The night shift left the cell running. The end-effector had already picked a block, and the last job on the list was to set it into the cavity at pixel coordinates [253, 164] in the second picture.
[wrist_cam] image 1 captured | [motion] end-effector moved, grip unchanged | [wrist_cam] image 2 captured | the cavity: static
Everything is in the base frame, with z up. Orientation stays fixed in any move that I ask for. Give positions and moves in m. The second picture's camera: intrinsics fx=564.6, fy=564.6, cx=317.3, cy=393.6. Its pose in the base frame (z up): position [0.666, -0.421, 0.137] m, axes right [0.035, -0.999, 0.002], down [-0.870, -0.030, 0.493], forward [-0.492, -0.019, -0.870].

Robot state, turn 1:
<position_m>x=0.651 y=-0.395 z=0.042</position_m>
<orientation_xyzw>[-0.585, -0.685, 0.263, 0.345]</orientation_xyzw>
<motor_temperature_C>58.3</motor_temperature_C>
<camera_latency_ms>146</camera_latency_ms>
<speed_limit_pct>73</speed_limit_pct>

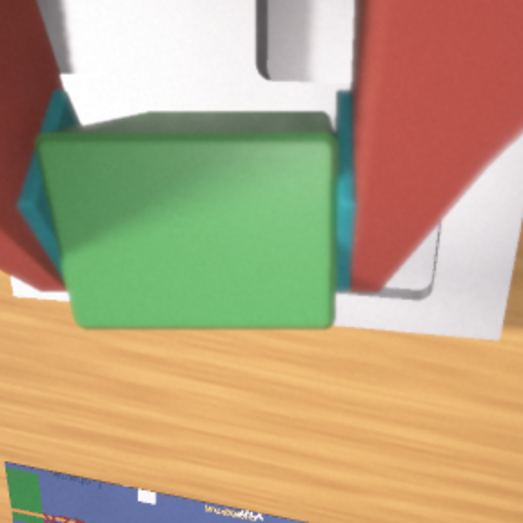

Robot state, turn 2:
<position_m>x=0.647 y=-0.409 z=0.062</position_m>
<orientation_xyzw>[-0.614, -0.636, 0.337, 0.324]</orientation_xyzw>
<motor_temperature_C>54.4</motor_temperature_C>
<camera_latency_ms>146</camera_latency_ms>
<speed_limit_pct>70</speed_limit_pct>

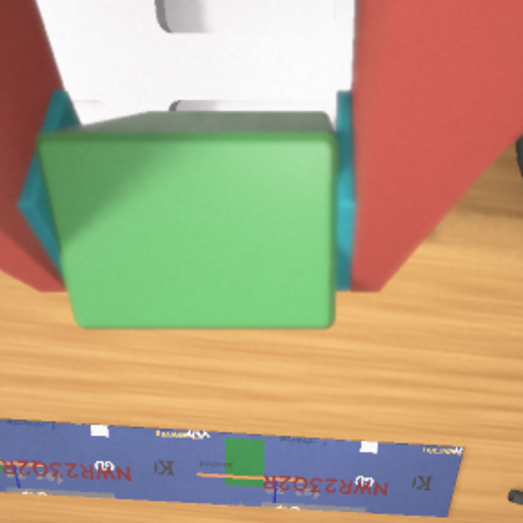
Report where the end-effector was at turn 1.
x=0.651 y=-0.395 z=0.042

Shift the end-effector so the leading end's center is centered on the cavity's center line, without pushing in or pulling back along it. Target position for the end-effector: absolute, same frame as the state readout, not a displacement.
x=0.647 y=-0.409 z=0.062

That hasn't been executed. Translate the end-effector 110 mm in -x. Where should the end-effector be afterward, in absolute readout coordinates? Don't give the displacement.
x=0.537 y=-0.409 z=0.062

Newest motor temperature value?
54.4 C
